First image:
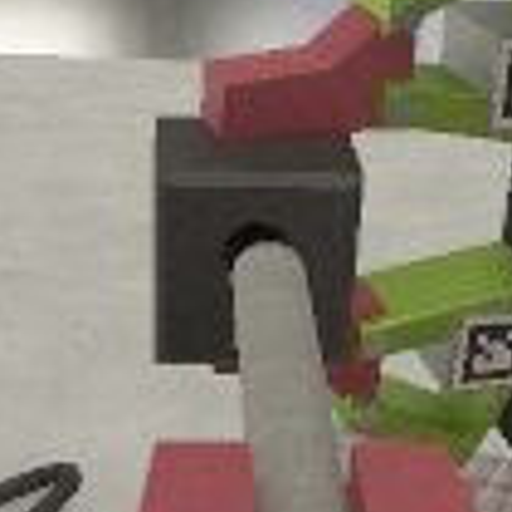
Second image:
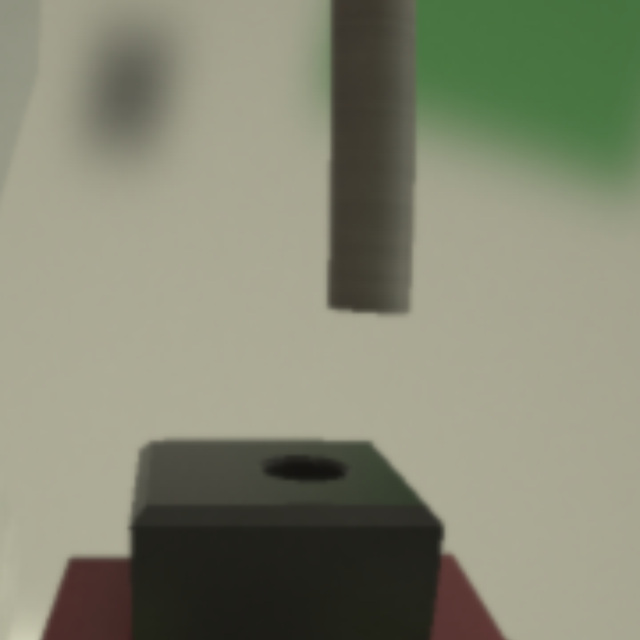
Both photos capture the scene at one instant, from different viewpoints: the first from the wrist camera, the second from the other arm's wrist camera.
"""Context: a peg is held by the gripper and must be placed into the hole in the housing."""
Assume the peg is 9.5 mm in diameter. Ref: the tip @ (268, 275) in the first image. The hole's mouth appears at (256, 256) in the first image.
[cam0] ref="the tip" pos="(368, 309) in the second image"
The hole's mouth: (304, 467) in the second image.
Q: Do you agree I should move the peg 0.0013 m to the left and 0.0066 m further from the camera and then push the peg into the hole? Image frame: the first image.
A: Yes. It's already straight, so go ahead.
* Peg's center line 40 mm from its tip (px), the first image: (292, 462)
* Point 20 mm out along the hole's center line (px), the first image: (265, 324)
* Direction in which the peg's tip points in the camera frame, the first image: [-0.01, -0.59, 0.80]
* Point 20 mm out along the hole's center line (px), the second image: (310, 298)
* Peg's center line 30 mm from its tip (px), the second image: (373, 51)
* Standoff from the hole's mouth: 0.0189 m
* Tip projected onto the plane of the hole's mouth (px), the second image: (360, 468)
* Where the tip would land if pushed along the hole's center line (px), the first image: (260, 214)
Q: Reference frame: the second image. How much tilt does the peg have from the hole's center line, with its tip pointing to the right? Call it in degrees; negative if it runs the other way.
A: 0
